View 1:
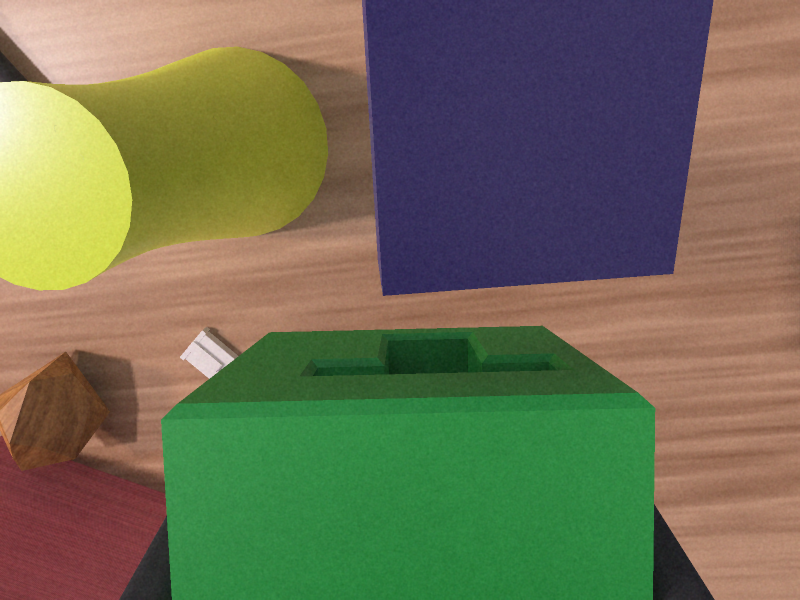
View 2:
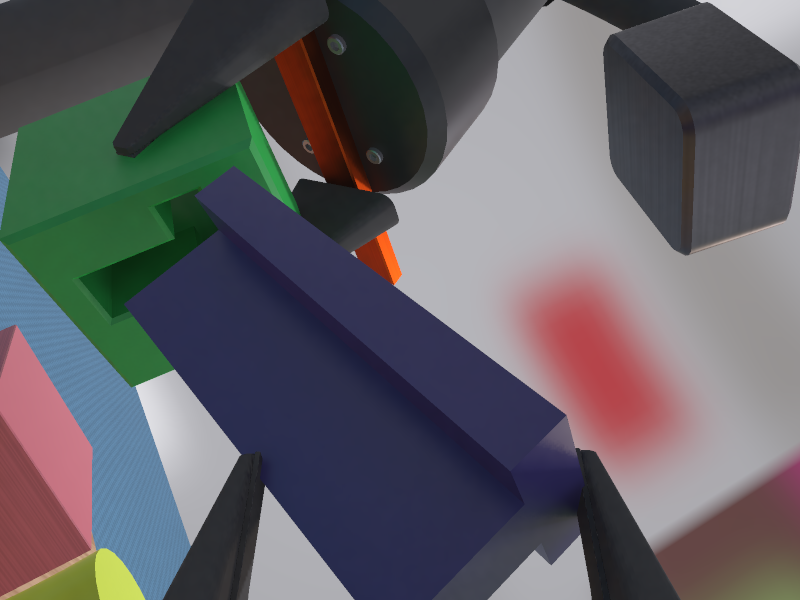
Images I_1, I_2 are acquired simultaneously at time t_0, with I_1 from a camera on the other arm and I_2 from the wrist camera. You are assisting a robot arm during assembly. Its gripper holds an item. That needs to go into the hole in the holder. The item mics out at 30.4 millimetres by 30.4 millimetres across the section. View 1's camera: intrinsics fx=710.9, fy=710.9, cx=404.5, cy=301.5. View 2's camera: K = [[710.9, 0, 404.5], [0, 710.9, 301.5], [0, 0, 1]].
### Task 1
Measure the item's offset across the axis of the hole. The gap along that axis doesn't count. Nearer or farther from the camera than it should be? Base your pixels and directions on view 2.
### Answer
nearer
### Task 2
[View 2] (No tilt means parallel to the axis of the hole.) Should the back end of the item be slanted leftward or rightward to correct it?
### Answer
It should be slanted leftward.
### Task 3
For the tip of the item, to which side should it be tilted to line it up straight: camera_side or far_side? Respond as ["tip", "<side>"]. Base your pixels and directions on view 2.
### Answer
["tip", "camera_side"]
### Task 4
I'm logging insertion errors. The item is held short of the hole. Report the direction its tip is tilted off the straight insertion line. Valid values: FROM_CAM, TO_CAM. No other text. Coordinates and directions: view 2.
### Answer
FROM_CAM
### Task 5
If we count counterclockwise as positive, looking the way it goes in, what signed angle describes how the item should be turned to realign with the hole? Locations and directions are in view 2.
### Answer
-4°
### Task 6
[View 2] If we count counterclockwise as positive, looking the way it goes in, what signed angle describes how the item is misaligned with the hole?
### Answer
4°
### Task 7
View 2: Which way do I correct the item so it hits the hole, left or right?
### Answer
left
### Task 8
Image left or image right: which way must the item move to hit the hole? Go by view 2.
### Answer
Image left
